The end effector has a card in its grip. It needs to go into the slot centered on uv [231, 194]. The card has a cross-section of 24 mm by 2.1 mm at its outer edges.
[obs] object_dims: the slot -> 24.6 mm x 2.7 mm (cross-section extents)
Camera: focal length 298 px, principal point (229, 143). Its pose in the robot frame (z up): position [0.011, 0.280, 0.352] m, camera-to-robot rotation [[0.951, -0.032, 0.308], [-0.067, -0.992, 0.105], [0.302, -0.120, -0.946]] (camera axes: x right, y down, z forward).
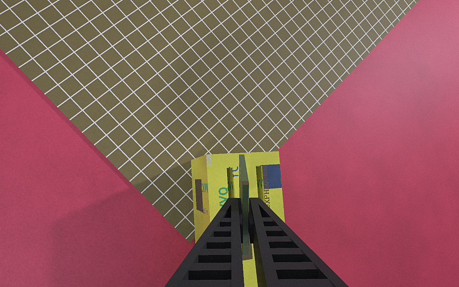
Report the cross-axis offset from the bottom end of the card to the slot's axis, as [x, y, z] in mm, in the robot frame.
[0.4, -5.8, 0.0]
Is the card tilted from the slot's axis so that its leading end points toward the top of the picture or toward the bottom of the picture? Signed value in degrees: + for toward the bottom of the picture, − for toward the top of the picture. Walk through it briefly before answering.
Leading end at (241, 182)
30 mm back along its center line: (245, 217)
If it were straight, that would be at (274, 182)
The difference has a component of 37.5 px toward the bottom of the picture
At about 3.23 px/mm, that's 37.5 / 3.23 = 11.6 mm
Its tail end leans asin(11.6 / 30) = 23° that way, so its leading end points toward the top of the picture
Answer: -23
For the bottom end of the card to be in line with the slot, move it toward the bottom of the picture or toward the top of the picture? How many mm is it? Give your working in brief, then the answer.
Leading end at (241, 182), slot at (231, 194)
Gap along the axis ≈ 15.9 mm
Pushed straight in, it lands at (229, 182)
Its miss has a component of 12.5 px toward the top of the picture
Scale that way ≈ 2.19 px/mm
Offset = 12.5 / 2.19 = 5.7 mm
Answer: Down, 5.7 mm
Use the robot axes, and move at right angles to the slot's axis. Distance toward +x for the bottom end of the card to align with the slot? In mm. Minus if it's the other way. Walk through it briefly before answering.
Move toward the bottom of the picture ≈ 5.7 mm, along [-0.15, -0.99, 0.00]
Move further from the camera ≈ 1.2 mm, along [0.99, -0.15, 0.00]
x: 5.7 × -0.15 + 1.2 × 0.99 = 0.3 mm
Answer: 0.3
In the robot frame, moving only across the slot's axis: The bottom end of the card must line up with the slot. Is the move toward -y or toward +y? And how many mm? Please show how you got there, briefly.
Move toward the bottom of the picture ≈ 5.7 mm, along [-0.15, -0.99, 0.00]
Move further from the camera ≈ 1.2 mm, along [0.99, -0.15, 0.00]
y: 5.7 × -0.99 + 1.2 × -0.15 = -5.8 mm
Answer: -y, 5.8 mm
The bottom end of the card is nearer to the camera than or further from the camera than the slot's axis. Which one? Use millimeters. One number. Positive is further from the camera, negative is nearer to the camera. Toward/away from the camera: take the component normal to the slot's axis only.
-1.2
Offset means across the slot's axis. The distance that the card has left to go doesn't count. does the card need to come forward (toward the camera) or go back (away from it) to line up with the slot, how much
back, 1.2 mm
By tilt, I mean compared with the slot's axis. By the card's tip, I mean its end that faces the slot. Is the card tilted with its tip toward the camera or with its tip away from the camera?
It's tilted 16° with its tip away from the camera.
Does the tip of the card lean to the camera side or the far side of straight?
It leans to the far side, by 16°.
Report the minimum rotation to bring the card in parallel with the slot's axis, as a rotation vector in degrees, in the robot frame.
[-21, 18, 0]
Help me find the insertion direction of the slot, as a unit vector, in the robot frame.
[0.00, 0.00, -1.00]
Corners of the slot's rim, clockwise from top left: (226, 168), (232, 167), (236, 221), (230, 222)
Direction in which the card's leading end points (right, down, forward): [0.00, -0.25, 0.97]
